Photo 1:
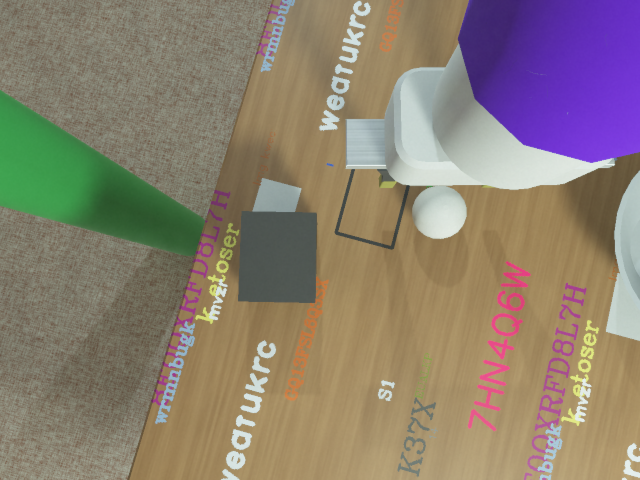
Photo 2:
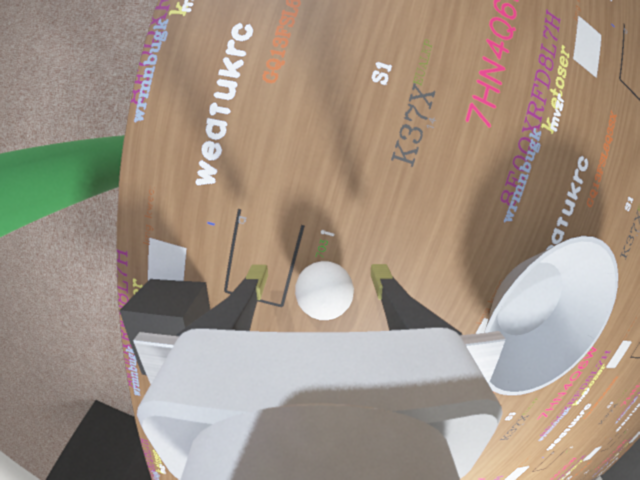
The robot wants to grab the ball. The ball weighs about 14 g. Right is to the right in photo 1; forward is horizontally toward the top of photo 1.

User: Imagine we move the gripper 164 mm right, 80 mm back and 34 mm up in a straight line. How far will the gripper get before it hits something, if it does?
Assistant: About 27 mm
